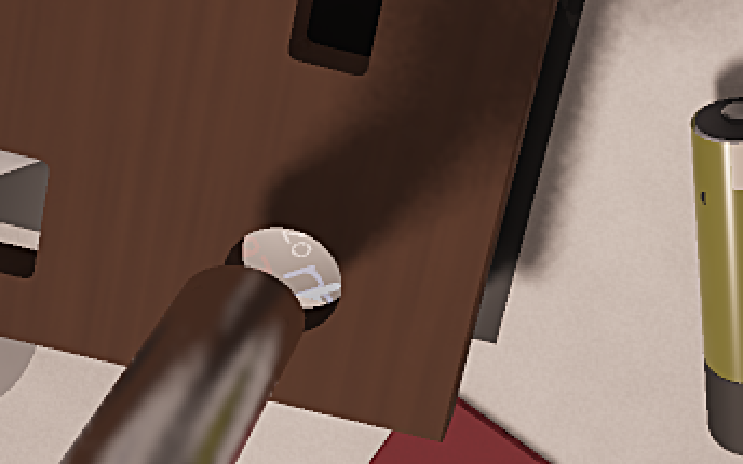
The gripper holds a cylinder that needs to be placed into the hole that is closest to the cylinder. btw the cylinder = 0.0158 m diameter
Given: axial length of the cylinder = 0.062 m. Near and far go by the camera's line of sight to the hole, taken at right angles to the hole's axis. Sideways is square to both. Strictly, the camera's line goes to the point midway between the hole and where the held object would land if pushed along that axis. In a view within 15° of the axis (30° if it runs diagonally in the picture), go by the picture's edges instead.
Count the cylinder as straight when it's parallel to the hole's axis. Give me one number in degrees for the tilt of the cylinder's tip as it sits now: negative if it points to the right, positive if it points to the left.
+5°
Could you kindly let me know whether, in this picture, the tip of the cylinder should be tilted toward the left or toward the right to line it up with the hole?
The tip should be tilted toward the right.
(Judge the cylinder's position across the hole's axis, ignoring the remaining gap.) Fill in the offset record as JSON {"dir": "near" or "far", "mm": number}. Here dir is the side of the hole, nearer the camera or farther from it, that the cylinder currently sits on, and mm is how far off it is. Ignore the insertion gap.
{"dir": "near", "mm": 3}
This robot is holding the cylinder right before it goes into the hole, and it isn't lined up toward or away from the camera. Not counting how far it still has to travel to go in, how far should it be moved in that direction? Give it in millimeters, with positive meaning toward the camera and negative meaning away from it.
-3 mm
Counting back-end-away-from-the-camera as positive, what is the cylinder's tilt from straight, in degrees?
6 degrees
